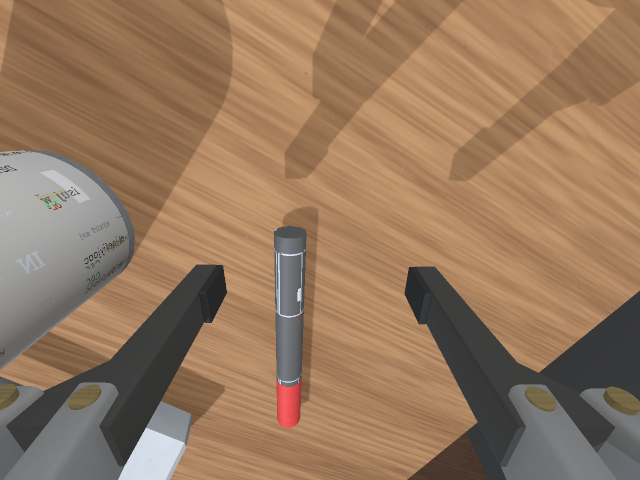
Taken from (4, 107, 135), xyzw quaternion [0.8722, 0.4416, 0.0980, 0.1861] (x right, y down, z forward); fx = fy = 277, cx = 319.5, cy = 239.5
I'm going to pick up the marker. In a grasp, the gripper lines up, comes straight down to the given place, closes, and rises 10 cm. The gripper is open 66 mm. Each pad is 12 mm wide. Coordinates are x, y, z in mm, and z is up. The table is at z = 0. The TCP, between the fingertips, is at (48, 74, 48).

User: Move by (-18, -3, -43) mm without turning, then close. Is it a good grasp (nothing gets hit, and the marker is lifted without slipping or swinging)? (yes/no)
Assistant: no

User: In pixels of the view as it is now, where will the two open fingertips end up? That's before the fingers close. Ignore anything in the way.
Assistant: (221, 209) and (357, 211)

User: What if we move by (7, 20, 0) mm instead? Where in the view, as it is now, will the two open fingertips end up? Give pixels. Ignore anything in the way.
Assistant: (279, 263) and (463, 265)

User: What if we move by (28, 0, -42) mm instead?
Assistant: (286, 273) and (409, 274)
